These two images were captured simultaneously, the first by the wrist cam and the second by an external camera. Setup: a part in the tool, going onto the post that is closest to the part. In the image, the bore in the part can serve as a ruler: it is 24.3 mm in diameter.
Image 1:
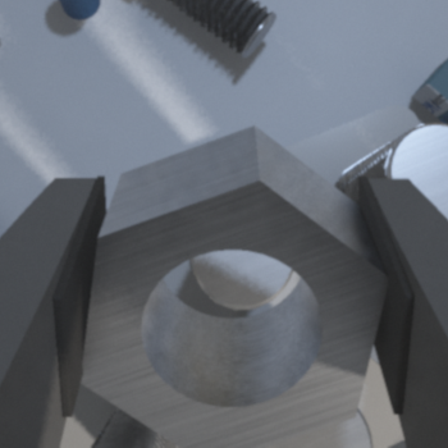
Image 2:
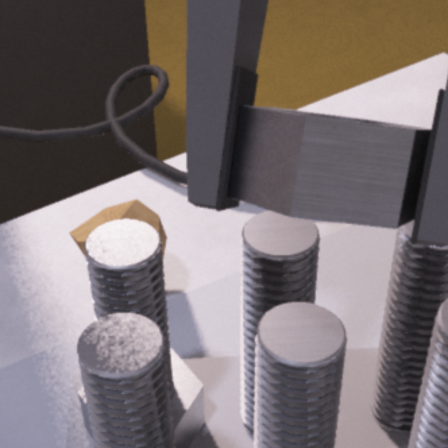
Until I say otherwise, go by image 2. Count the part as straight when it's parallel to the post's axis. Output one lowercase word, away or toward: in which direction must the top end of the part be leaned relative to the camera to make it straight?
toward
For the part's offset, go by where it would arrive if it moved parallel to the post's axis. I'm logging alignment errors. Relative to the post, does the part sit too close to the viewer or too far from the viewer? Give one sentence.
It sits too close to the viewer.
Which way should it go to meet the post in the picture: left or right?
Left
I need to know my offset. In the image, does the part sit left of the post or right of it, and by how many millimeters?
Right of it, 3 mm
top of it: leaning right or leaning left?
right
